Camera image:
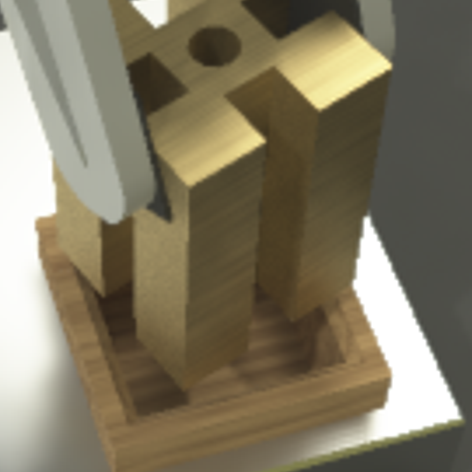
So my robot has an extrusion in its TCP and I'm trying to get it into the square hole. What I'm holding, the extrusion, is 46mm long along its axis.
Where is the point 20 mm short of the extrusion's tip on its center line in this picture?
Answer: [209, 178]
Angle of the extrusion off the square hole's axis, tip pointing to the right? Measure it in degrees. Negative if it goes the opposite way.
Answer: 1
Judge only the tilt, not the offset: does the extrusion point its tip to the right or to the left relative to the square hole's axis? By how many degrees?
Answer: 1 degree right
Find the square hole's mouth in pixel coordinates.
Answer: [209, 294]
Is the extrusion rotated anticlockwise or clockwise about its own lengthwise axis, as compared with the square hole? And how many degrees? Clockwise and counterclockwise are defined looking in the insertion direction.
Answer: 19 degrees anticlockwise
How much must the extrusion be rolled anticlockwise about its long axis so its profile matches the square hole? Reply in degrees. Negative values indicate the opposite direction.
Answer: -19
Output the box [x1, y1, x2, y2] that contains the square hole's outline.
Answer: [76, 186, 348, 411]
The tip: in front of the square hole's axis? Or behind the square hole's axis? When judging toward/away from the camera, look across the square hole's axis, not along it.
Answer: behind
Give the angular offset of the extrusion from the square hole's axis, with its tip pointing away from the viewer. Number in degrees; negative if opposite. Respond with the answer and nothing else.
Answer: 0
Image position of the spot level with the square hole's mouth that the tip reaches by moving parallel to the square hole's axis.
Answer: [204, 282]
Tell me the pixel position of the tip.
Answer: [205, 263]
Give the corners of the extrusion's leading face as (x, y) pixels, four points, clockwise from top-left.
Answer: [58, 245], [225, 146], [355, 282], [183, 391]
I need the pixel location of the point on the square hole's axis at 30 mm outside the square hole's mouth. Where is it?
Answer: [218, 167]
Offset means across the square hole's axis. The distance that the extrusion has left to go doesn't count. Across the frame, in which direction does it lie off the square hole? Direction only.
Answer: left
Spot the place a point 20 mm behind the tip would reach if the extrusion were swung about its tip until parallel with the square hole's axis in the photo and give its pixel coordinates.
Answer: [211, 178]
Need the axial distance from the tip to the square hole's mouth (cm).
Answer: 0.5
